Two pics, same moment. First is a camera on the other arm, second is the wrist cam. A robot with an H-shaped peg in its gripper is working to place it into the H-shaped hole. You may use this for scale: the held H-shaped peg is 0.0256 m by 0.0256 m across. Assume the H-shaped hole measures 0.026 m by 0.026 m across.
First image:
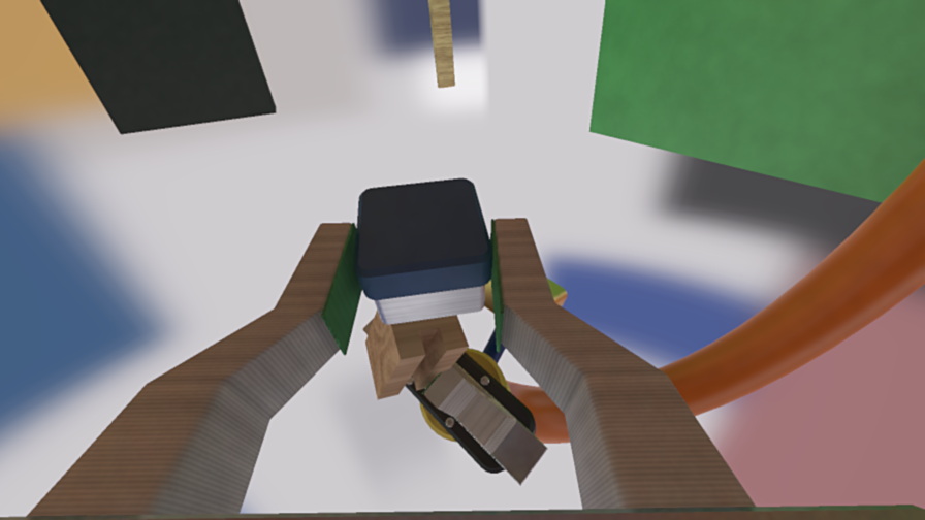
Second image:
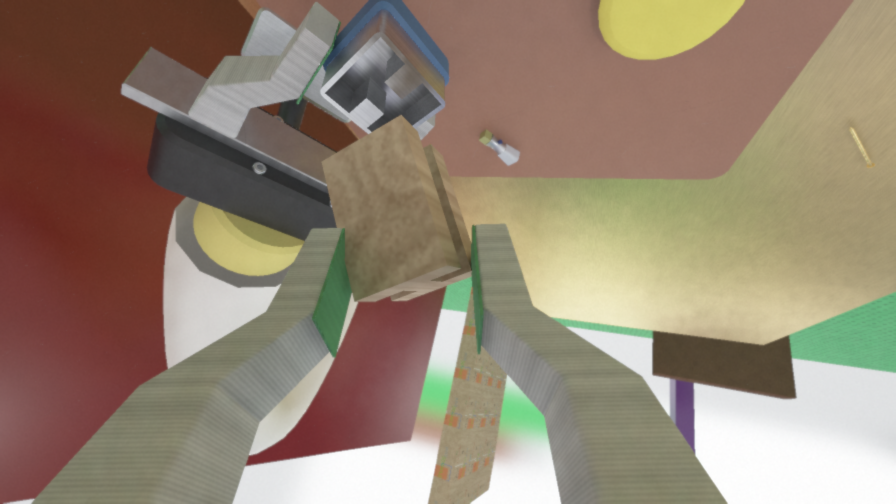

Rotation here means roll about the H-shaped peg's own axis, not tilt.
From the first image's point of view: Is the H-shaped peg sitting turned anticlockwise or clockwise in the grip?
clockwise

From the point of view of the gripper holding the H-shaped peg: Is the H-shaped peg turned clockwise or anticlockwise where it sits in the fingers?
anticlockwise

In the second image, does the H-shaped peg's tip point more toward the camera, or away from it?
away
